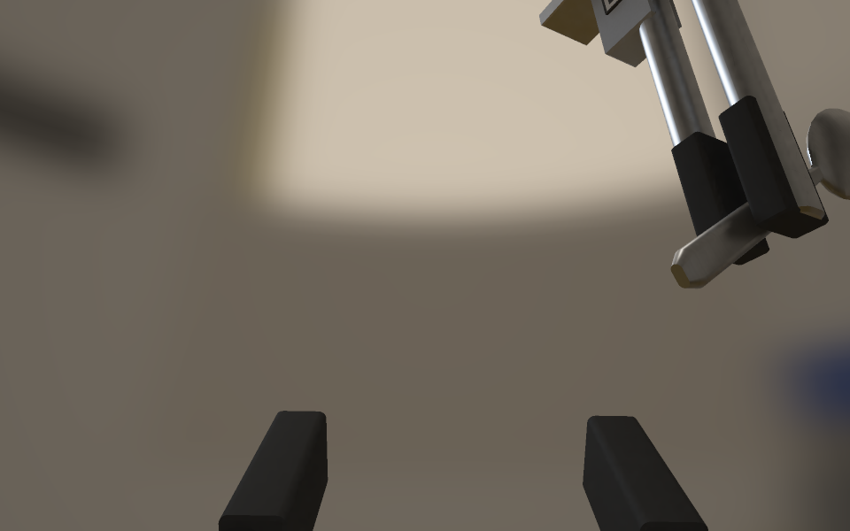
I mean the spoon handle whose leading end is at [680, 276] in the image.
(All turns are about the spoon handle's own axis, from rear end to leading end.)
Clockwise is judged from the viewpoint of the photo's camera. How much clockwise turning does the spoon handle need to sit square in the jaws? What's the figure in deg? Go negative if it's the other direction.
-7
